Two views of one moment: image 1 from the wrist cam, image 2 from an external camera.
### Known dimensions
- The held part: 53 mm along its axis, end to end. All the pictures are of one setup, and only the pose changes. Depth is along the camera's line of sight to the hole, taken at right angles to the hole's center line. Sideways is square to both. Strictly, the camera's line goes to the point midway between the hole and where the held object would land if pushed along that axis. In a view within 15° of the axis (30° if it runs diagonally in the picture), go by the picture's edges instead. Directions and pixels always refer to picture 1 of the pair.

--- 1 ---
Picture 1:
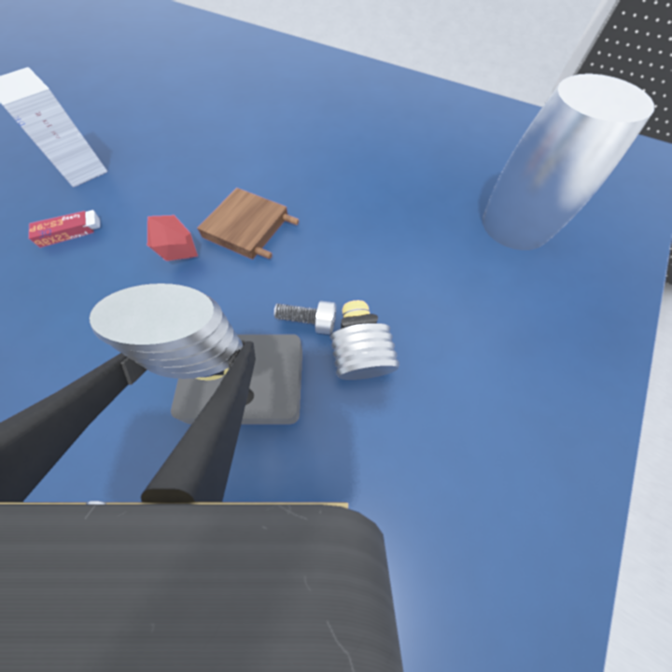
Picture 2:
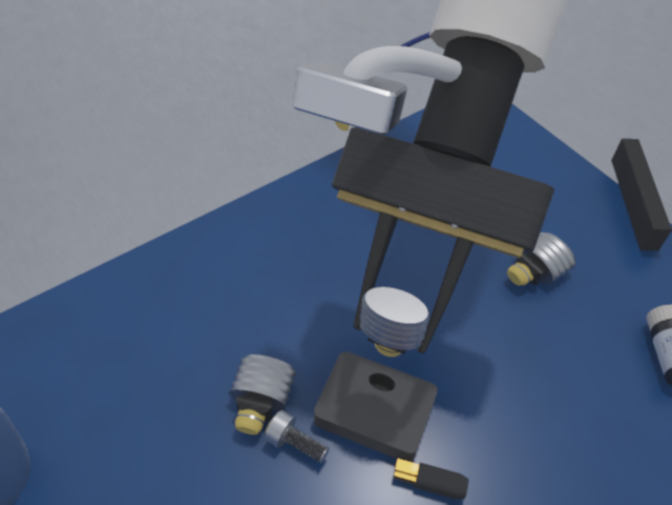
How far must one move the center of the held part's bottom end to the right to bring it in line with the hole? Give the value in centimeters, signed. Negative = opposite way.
0.00
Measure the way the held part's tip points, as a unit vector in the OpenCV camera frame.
[0.00, 0.45, 0.89]
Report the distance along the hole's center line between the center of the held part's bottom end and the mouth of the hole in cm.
4.58 cm

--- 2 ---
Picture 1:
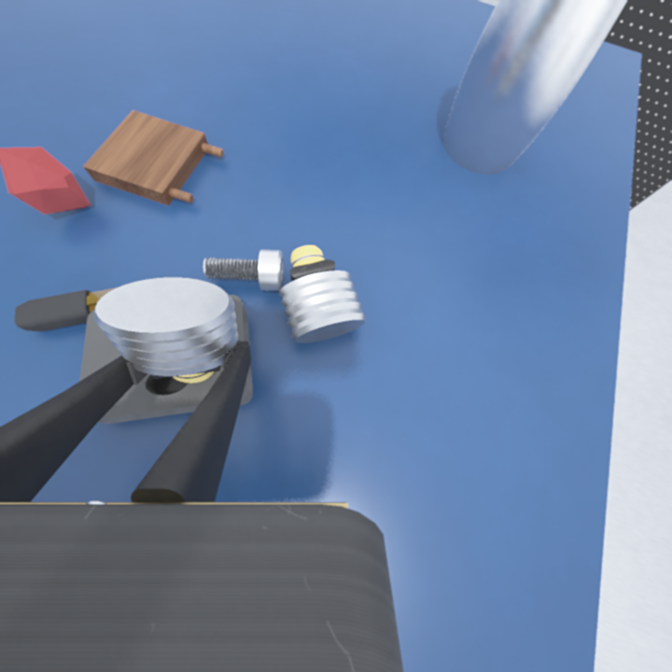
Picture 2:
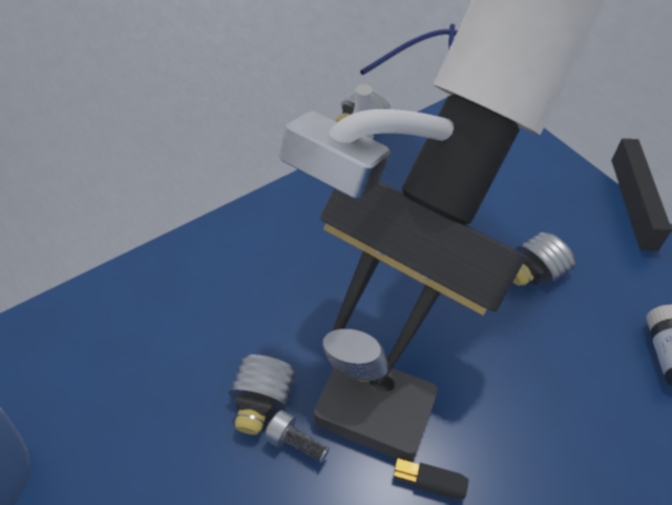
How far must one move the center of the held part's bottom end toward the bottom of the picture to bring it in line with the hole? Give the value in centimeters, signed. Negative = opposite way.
0.91
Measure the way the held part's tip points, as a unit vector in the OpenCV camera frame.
[-0.19, 0.53, 0.82]
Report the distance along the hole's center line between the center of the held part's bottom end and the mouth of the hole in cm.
0.32 cm

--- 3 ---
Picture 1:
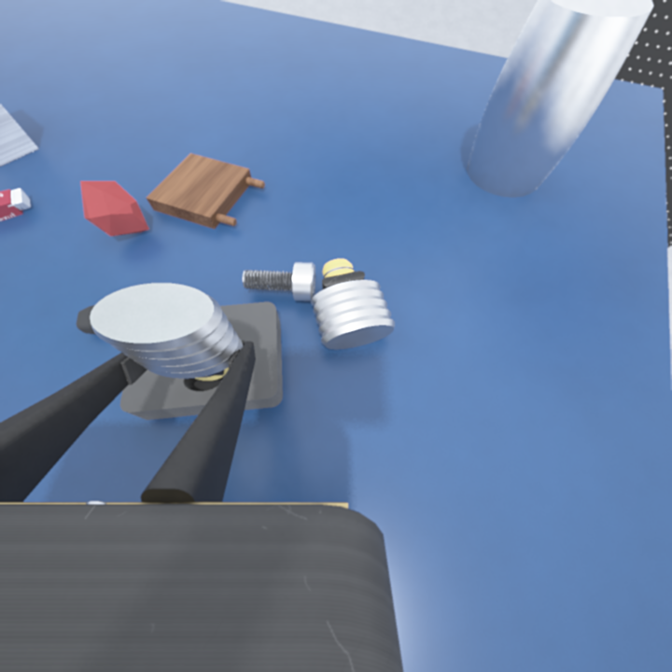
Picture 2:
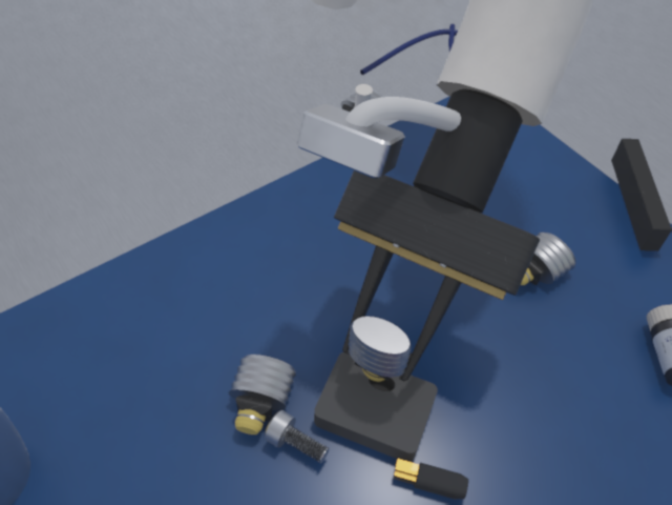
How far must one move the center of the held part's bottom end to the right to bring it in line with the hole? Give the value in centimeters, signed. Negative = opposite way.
-0.62
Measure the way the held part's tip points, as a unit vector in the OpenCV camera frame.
[0.00, 0.46, 0.89]
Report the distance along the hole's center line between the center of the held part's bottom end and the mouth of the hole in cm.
0.84 cm
